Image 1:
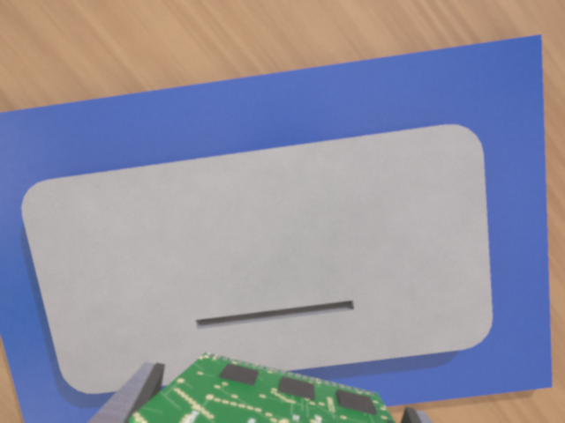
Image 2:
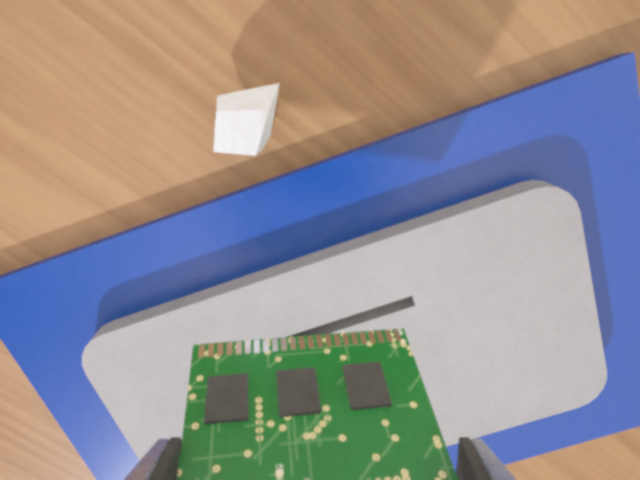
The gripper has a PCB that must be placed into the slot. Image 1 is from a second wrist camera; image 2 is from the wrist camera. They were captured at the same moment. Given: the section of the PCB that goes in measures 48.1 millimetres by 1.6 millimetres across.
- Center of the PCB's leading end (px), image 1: [289, 374]
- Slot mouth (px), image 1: [274, 314]
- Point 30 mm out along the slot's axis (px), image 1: [270, 366]
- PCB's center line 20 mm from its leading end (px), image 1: [287, 397]
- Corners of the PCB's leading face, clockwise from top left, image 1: [207, 352], [375, 392], [374, 398], [206, 358]
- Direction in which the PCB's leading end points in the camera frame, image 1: [0.05, 0.14, 0.99]
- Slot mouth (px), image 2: [326, 329]
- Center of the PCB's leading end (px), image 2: [301, 337]
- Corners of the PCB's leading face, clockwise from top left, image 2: [195, 343], [401, 327], [400, 332], [196, 348]
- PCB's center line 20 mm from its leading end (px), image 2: [310, 415]
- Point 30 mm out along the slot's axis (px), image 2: [331, 402]
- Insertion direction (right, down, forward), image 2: [-0.03, -0.34, 0.94]
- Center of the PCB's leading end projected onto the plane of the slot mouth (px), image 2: [301, 301]
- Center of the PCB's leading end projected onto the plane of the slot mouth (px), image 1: [289, 343]

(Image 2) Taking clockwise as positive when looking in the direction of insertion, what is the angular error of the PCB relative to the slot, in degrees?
19°

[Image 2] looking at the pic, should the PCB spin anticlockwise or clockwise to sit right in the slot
anticlockwise

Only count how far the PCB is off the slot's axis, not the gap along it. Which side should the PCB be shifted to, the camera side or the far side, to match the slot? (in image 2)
The far side, 8.6 mm.

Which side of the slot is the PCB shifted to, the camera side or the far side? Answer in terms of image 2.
The camera side, 8.6 mm.

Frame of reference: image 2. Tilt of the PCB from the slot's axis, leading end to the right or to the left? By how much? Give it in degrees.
Left, 5°

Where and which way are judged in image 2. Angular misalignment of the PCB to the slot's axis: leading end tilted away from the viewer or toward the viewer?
Toward

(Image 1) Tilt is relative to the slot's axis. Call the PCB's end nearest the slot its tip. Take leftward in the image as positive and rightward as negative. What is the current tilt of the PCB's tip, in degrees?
-3°

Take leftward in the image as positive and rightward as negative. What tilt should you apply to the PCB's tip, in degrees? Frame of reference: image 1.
3°

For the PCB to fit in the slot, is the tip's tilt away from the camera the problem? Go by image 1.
Yes

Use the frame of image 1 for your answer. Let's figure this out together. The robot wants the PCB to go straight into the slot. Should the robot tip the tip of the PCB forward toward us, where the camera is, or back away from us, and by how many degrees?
Forward toward us, 18 degrees.
